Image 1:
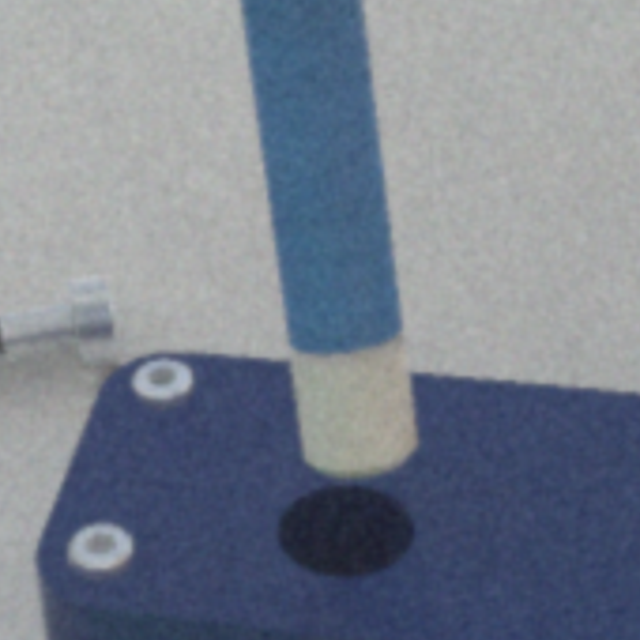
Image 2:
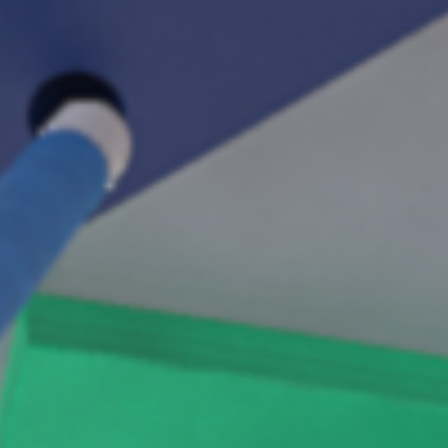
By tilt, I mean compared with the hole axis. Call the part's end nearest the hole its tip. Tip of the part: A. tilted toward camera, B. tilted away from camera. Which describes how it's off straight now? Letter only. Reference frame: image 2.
B
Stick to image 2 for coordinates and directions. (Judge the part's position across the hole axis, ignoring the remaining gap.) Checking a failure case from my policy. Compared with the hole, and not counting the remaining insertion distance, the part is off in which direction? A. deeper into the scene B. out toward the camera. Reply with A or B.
B
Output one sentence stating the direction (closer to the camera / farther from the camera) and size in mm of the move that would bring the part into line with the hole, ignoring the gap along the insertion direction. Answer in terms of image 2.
Move it 0.7 mm farther from the camera.
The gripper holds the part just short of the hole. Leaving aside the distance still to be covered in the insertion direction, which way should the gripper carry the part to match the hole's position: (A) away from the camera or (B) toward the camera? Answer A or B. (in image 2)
A
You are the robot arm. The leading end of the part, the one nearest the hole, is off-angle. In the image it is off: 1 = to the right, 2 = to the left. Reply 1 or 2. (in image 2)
1
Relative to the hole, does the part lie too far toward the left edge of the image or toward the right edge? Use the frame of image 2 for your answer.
It lies too far toward the right edge.
